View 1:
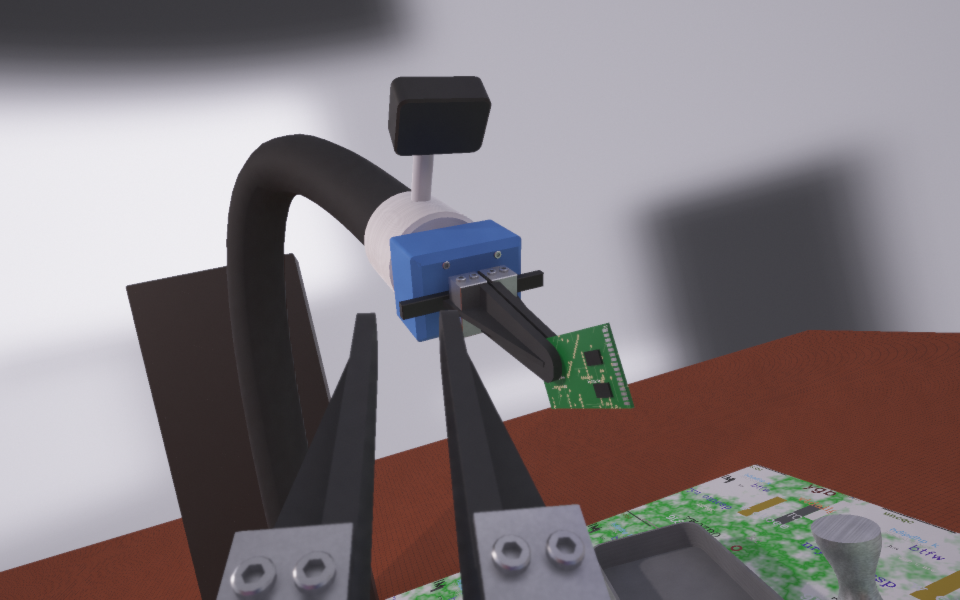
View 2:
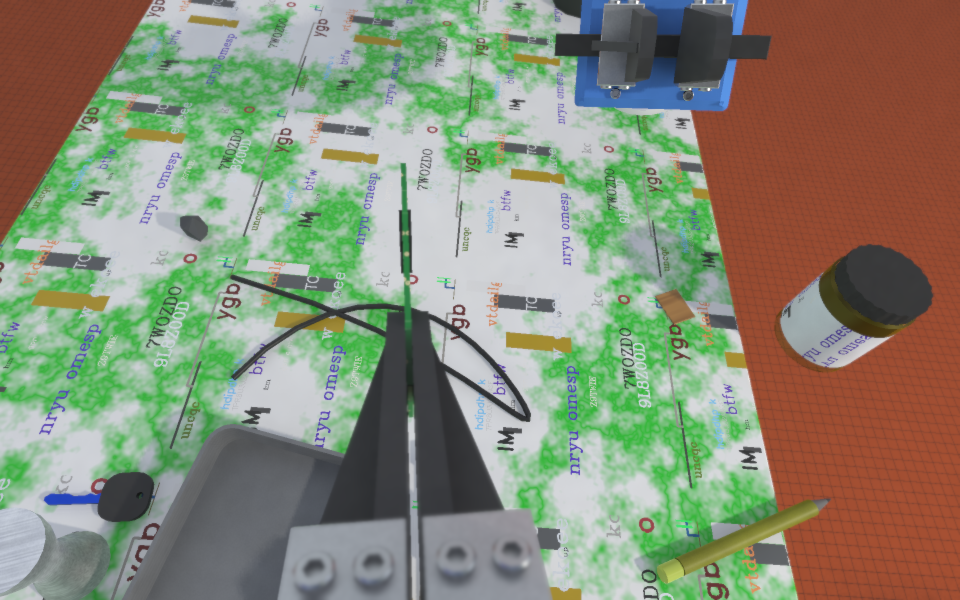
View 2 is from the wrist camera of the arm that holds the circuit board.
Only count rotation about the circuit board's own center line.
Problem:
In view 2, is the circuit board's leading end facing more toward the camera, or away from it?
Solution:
away
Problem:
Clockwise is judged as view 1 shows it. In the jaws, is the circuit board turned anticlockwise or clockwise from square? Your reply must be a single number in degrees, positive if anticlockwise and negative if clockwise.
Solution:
0.0
